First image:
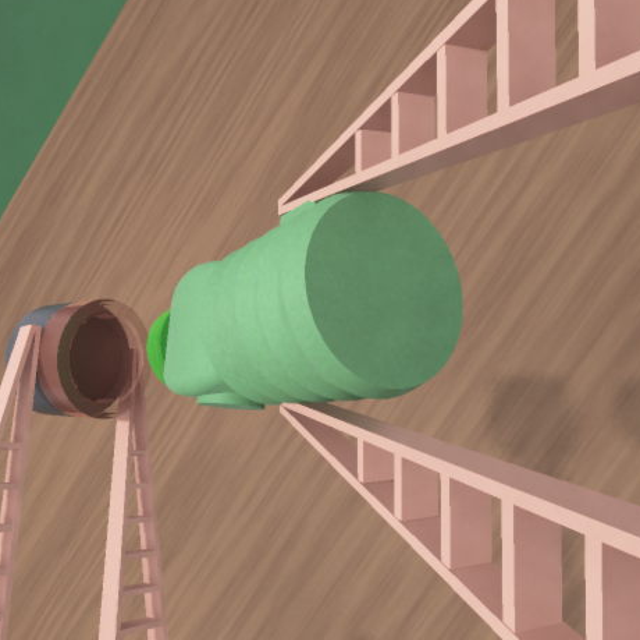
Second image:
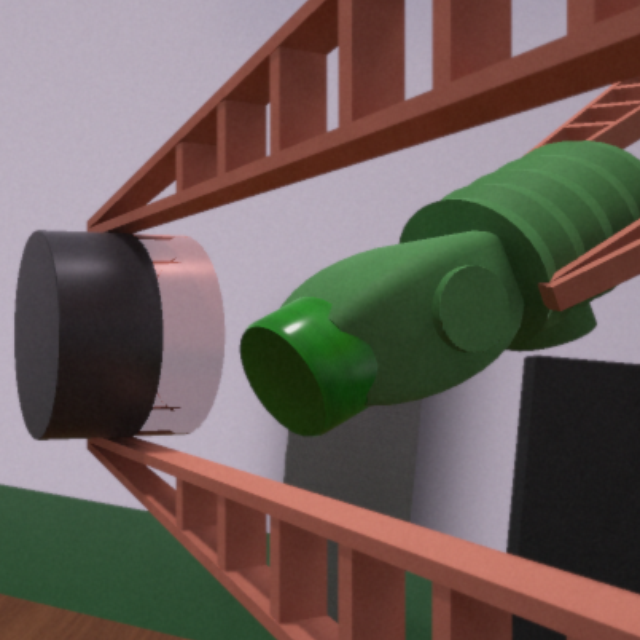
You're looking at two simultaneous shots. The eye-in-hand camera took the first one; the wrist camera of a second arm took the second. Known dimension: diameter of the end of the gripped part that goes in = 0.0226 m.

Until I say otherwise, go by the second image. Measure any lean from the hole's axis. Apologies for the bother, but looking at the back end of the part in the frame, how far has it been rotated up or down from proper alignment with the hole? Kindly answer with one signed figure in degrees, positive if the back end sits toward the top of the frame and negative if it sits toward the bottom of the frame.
+25°
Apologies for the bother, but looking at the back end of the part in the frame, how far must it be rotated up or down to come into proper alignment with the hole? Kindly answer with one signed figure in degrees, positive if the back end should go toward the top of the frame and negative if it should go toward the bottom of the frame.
-25°
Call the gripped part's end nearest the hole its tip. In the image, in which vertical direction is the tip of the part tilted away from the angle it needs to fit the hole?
Down
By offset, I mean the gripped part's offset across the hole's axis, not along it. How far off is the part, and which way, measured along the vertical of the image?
8.0 mm toward the bottom
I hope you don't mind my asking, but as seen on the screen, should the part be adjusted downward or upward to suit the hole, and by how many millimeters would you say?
Upward, 8.0 mm
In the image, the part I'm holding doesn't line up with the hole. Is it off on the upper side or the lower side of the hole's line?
lower
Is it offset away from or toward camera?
Away
